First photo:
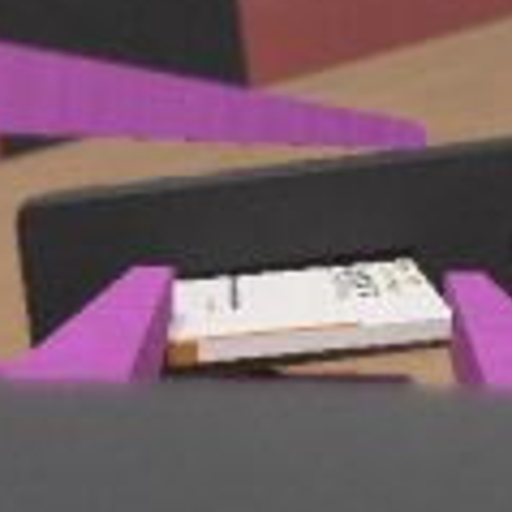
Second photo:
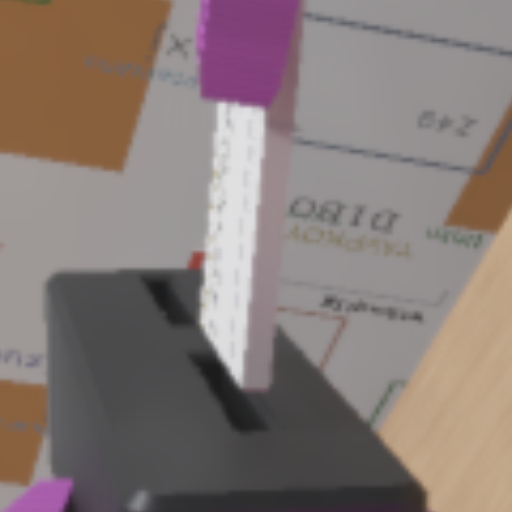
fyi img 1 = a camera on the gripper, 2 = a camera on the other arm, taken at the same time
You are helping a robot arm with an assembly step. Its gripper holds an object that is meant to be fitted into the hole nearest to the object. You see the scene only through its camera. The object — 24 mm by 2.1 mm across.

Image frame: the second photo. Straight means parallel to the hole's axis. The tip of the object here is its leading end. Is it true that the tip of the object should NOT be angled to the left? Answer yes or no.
yes

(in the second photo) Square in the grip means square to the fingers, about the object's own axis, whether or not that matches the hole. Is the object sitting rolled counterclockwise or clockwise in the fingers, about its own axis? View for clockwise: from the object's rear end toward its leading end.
counterclockwise

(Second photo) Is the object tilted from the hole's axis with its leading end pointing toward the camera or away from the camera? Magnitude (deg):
toward, 2°

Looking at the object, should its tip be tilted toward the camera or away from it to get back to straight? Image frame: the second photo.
away
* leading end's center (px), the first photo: (293, 281)
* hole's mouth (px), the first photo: (292, 279)
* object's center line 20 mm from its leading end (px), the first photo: (304, 315)
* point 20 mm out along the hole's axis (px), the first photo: (296, 296)
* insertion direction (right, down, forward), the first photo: [-0.06, -0.06, 1.00]
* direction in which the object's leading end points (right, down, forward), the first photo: [-0.08, -0.13, 0.99]
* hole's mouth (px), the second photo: (231, 387)
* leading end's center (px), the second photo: (232, 356)
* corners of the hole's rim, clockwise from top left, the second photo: (194, 353), (222, 352), (275, 428), (242, 429)
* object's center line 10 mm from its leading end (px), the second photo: (242, 230)
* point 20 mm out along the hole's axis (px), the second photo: (235, 133)
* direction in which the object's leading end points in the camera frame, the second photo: [-0.08, 0.96, 0.26]
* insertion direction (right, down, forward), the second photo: [-0.01, 0.96, 0.29]
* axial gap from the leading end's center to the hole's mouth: 3 mm
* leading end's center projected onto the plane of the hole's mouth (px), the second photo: (231, 387)
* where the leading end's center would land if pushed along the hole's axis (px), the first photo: (293, 279)

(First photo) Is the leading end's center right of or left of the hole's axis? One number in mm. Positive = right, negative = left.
0
